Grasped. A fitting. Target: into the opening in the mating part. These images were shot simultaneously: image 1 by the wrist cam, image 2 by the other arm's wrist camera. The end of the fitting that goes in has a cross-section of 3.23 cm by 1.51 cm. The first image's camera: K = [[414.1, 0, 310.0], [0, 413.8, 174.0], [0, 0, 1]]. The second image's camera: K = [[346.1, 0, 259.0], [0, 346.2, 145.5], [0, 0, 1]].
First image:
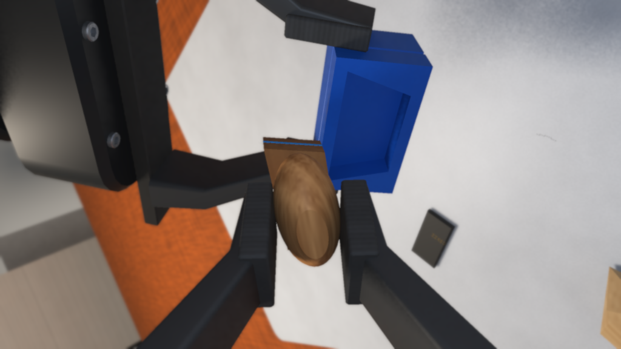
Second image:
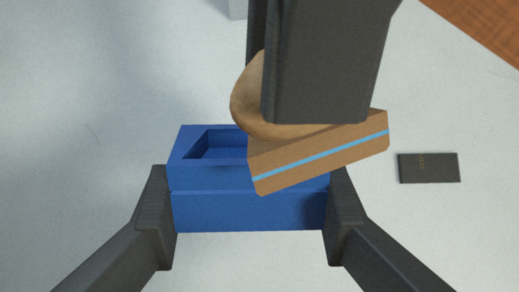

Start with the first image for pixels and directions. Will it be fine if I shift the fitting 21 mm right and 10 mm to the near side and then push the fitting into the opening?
No. Tilt the fitting's rear end 7° left and 12° to the far side, pivoting on its leading end. Roll it 15° clockwise, as seen from its rear end. Then make that move, and push it straight in.
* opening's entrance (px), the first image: (367, 134)
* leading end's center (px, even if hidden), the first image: (300, 180)
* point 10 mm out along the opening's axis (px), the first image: (373, 155)
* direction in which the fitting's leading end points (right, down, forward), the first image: [-0.13, -0.44, 0.89]
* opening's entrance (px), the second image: (248, 142)
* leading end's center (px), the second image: (312, 160)
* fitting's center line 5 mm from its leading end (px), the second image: (308, 141)
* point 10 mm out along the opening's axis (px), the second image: (248, 110)
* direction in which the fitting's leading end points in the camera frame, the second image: [0.23, 0.88, 0.42]
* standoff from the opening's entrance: 4 mm
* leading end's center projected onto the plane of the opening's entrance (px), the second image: (310, 175)
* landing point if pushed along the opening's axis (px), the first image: (299, 171)
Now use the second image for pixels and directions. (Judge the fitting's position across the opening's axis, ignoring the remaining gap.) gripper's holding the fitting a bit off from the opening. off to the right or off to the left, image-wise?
to the right
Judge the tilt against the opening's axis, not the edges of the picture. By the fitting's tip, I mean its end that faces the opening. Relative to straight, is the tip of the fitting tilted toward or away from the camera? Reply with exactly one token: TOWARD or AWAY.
TOWARD
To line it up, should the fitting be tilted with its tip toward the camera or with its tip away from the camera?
Tilt it 3° with its tip away from the camera.
